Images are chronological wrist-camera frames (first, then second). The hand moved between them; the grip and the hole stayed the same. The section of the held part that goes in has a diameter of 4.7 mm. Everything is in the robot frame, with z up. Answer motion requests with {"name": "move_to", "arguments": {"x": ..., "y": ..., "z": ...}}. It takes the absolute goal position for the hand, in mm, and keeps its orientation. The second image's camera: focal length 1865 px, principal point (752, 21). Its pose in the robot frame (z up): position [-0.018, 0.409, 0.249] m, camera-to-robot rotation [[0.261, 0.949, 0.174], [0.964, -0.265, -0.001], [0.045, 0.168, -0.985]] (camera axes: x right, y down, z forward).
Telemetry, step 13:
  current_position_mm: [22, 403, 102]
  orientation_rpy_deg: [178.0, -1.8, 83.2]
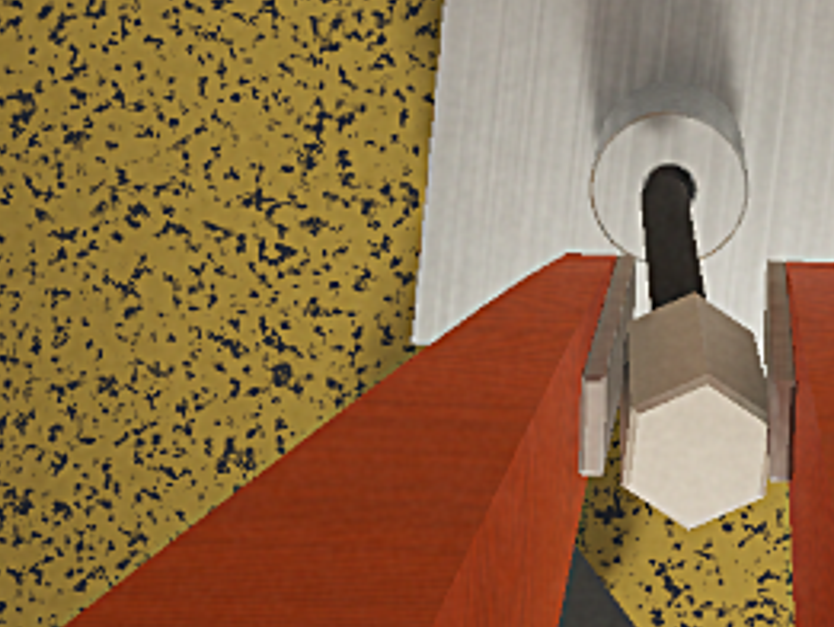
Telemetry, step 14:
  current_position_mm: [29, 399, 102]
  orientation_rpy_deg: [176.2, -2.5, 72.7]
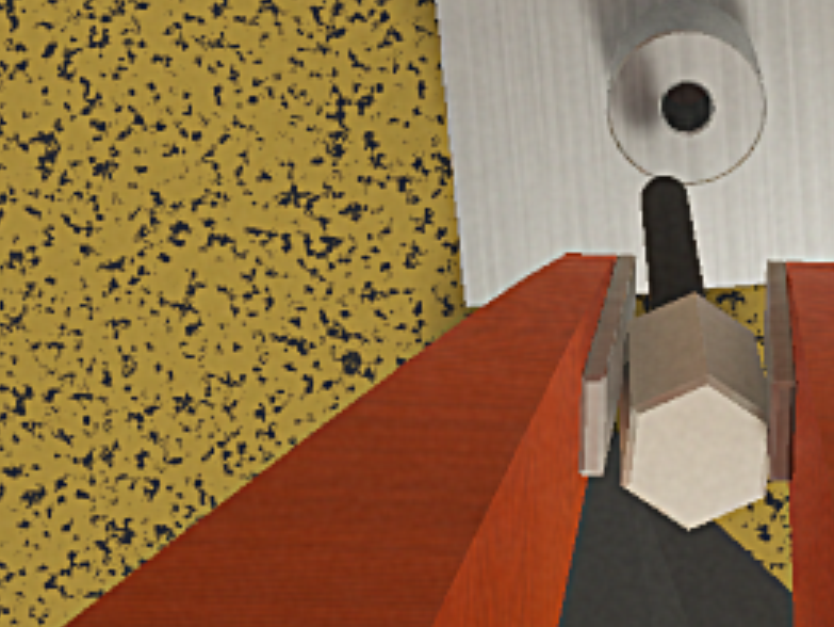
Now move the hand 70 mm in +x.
{"name": "move_to", "arguments": {"x": 99, "y": 399, "z": 102}}
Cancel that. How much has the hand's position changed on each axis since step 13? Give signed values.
[7, -4, 0]
